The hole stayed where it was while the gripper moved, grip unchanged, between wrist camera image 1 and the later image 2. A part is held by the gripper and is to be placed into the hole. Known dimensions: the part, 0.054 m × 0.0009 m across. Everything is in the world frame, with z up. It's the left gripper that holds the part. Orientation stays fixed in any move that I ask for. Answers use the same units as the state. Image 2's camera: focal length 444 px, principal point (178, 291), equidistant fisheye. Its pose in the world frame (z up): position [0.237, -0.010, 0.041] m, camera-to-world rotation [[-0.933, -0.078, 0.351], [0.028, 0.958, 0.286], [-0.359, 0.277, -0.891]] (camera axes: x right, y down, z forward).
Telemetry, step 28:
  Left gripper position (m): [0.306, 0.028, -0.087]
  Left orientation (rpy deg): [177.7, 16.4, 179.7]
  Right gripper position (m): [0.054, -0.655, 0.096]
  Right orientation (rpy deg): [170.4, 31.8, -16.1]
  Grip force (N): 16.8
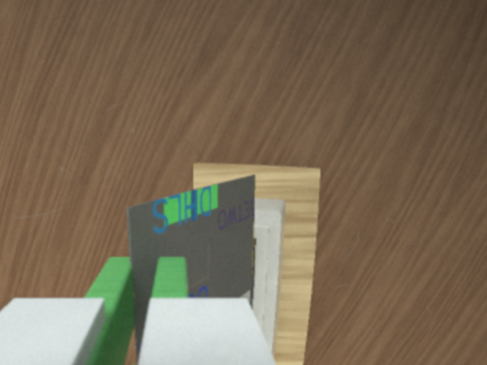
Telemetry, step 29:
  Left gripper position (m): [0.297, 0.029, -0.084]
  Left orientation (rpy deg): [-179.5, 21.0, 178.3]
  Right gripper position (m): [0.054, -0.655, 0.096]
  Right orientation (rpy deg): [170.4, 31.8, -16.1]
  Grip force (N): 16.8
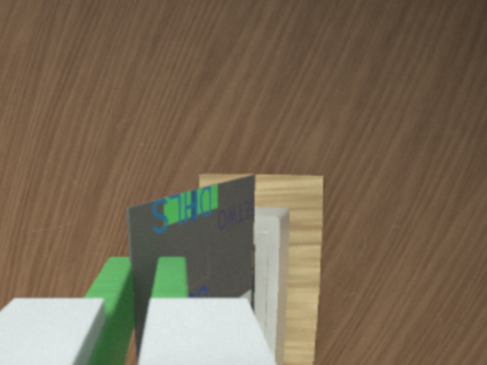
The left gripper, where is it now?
[0.297, 0.029, -0.084]
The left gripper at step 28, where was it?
[0.306, 0.028, -0.087]
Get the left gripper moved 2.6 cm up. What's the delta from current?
[0.000, 0.000, 0.026]
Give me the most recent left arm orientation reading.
[-179.5, 21.0, 178.3]
